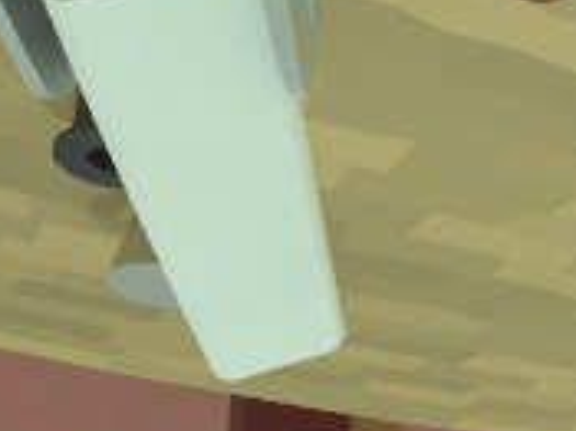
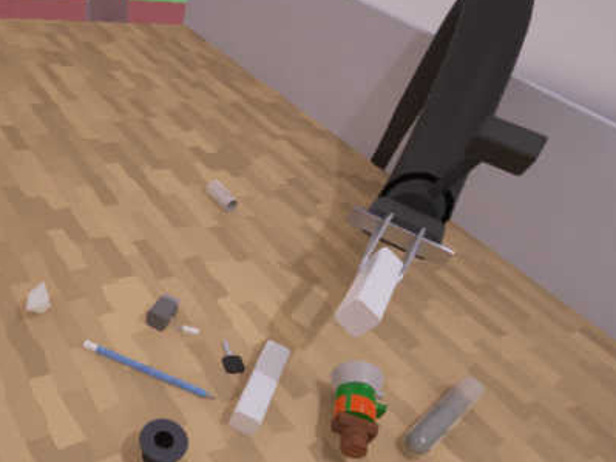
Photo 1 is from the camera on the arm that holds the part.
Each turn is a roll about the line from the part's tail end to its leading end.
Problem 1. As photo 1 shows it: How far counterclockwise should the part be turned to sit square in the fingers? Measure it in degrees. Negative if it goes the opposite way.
-19.1
